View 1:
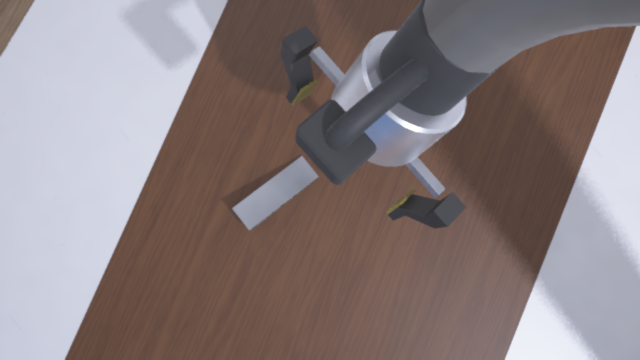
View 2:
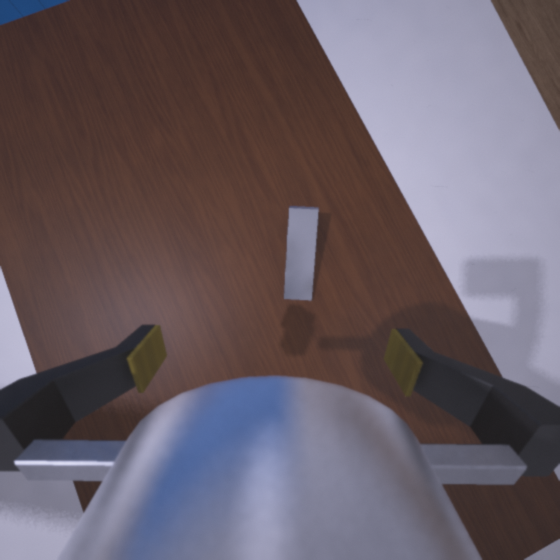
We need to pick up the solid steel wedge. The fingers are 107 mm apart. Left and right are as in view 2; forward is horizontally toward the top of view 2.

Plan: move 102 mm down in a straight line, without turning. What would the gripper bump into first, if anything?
The table
